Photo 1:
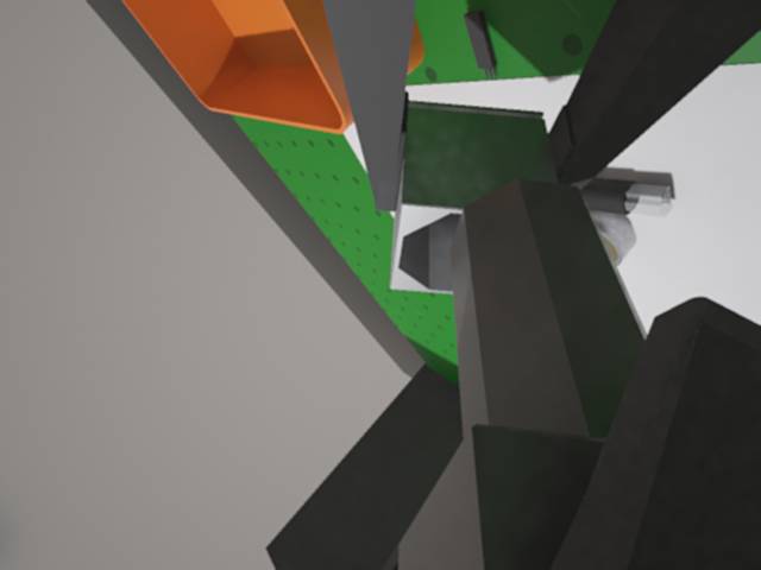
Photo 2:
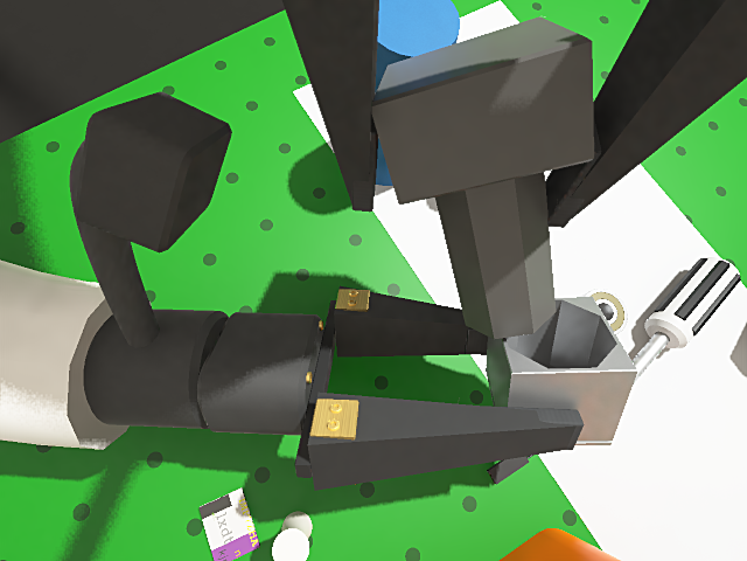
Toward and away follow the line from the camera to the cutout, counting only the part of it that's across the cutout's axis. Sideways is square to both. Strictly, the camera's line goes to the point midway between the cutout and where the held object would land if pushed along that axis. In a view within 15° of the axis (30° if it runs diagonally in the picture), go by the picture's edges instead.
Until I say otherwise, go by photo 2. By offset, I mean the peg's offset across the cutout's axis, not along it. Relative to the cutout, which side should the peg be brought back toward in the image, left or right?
Right
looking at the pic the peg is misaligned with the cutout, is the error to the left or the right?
to the left
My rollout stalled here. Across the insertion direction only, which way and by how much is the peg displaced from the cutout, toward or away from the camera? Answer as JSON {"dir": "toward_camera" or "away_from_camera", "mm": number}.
{"dir": "away_from_camera", "mm": 5.4}
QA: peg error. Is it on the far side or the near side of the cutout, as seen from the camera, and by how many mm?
Far side, 5.4 mm
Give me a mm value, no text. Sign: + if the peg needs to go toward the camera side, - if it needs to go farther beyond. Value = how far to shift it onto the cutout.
5.4
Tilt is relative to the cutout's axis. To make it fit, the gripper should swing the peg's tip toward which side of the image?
Left
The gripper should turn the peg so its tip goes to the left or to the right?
So the tip goes to the left.
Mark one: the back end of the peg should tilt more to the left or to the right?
right
